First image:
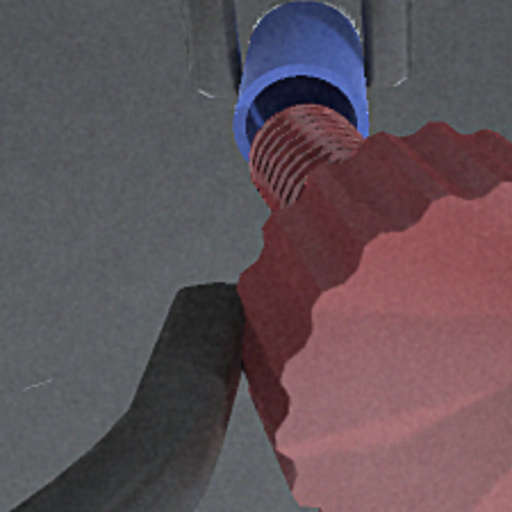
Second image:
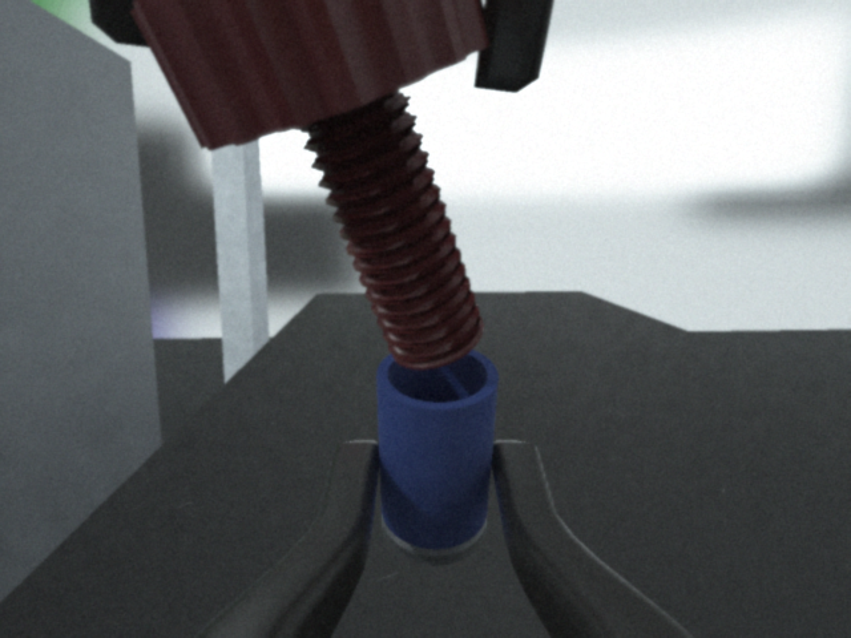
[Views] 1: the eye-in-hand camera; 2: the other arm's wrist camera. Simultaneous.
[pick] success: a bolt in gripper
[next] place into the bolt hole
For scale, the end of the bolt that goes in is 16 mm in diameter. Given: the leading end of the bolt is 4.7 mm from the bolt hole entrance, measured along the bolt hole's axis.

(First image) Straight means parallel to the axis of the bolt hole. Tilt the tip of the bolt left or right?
Right

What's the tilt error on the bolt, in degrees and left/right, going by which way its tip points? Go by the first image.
18° left

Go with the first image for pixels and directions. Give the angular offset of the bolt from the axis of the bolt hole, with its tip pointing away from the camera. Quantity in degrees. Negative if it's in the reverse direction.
5

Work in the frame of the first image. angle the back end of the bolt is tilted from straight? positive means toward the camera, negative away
+5°
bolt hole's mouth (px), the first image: [301, 126]
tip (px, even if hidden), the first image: [301, 153]
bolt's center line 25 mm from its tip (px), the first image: [363, 230]
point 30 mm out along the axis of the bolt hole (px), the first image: [296, 238]
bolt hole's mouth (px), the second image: [437, 372]
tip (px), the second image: [438, 341]
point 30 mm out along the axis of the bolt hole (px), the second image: [441, 188]
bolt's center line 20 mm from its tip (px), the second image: [397, 230]
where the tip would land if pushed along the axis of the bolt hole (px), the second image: [437, 366]
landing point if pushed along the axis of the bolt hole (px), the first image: [302, 139]
